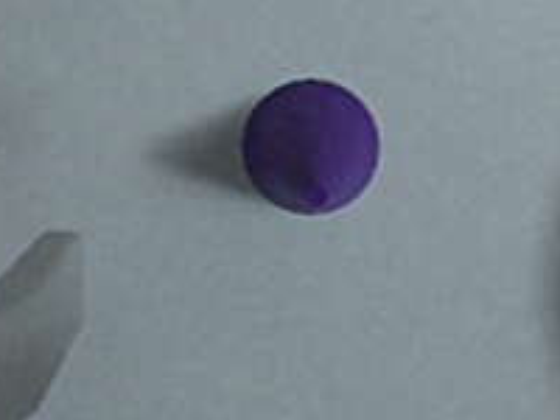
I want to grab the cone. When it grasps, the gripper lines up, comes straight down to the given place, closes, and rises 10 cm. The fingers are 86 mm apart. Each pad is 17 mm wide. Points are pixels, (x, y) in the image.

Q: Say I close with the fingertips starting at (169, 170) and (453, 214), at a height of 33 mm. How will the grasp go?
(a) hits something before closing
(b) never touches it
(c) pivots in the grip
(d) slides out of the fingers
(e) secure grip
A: e
